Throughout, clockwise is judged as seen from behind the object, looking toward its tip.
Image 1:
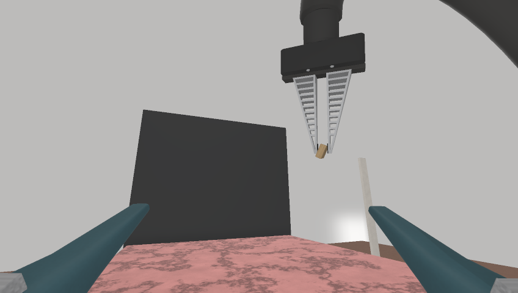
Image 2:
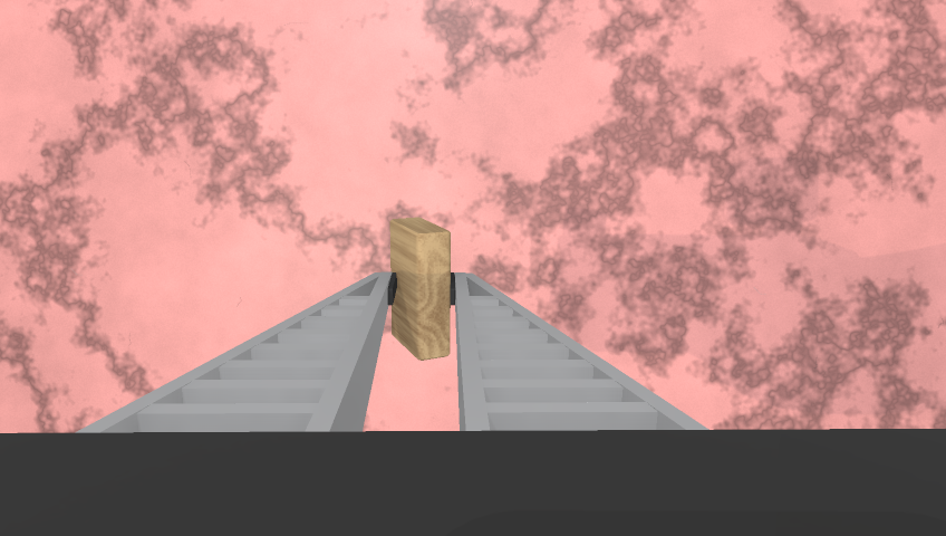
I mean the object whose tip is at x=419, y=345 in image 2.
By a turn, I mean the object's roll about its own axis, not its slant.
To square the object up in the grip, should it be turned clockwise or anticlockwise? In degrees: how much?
clockwise, 23 deg

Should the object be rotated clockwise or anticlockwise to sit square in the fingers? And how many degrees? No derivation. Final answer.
clockwise, 23 deg

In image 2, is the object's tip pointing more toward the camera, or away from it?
away
